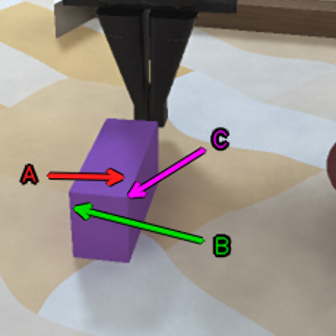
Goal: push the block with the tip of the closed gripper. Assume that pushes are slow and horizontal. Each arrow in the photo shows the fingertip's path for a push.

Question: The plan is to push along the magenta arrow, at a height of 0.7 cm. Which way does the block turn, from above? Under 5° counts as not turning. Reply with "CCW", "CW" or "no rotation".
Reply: CCW
